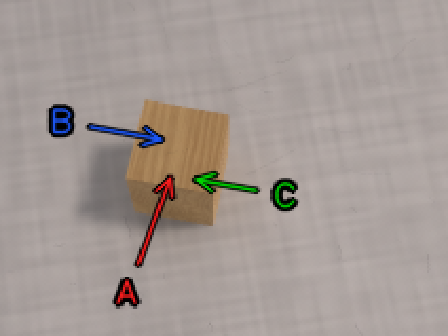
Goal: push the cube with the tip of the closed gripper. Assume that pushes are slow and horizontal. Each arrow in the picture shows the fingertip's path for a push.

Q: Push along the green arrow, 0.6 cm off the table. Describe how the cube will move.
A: It slides along with almost no turn.

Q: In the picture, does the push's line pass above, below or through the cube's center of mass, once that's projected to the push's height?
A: Through it

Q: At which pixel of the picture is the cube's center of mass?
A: (180, 165)

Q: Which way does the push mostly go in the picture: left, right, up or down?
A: left

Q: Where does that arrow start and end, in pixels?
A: From (256, 190) to (196, 179)
